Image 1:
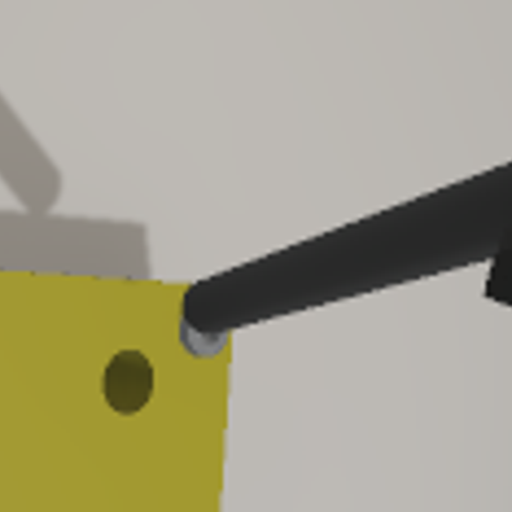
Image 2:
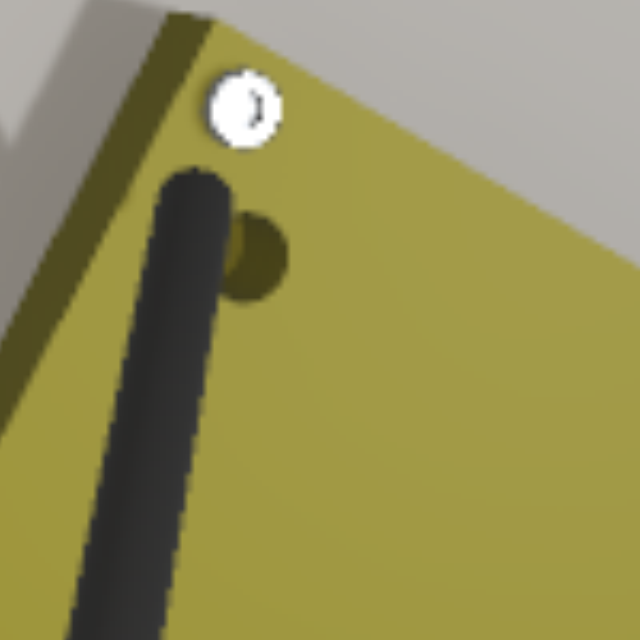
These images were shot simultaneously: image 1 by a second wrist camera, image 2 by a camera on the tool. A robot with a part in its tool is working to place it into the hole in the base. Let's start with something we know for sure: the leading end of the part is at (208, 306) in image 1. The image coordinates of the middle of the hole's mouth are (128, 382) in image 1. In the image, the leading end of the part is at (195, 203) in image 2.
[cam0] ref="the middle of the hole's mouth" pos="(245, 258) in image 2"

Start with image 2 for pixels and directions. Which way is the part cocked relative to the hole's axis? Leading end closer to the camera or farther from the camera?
Farther
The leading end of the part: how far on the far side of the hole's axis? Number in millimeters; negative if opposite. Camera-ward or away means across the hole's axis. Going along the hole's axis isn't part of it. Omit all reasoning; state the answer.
-9
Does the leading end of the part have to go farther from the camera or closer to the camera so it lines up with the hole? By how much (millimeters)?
Farther, 9 mm
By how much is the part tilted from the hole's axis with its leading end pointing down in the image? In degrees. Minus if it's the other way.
-27
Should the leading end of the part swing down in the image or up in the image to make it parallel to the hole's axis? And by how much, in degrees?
Down, 27°
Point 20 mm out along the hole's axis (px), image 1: (243, 396)
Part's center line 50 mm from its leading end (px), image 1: (340, 264)
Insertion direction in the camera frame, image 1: [-0.70, -0.08, 0.71]
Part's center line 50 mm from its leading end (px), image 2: (133, 535)
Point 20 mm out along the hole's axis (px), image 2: (312, 287)
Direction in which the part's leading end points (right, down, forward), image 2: [0.10, -0.65, 0.75]
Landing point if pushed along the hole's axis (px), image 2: (160, 190)
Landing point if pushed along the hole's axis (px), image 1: (143, 301)
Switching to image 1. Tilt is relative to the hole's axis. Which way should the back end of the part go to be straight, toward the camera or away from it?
Away from the camera, by 29°.
